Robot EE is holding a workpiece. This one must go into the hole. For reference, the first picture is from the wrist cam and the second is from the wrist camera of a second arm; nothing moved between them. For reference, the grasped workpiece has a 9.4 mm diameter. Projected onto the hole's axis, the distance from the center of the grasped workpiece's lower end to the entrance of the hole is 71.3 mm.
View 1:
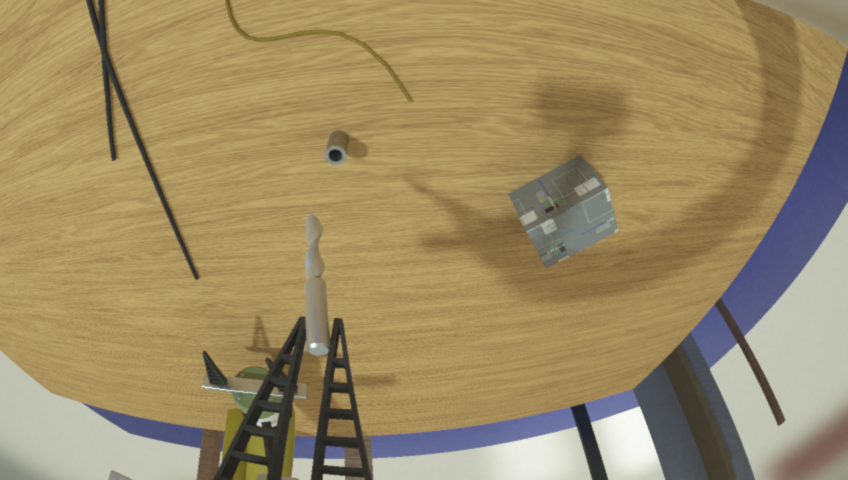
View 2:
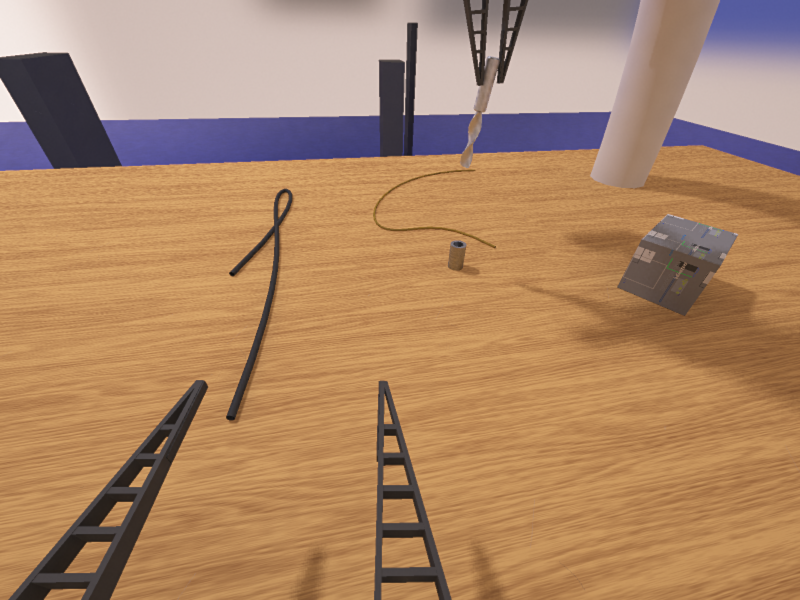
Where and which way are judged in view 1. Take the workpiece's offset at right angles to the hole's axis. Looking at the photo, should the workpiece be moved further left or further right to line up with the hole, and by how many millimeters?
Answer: Further right, 4.2 mm
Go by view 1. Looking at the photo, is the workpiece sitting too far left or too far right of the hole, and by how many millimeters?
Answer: Too far left, 4.2 mm
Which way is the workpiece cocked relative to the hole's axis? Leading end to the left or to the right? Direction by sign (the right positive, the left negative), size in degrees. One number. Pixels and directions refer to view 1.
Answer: -8
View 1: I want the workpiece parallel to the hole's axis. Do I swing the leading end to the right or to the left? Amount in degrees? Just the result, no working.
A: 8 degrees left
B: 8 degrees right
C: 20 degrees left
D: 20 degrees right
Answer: B
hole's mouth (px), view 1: (335, 155)
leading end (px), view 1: (314, 220)
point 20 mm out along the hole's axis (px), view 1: (332, 170)
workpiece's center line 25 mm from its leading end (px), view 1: (314, 256)
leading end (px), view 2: (464, 165)
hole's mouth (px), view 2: (458, 244)
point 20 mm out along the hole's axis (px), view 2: (461, 224)
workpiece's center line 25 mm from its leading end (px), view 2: (473, 133)
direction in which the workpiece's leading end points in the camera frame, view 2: [-0.15, 0.75, 0.64]
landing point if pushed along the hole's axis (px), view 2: (454, 243)
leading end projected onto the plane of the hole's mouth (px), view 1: (329, 153)
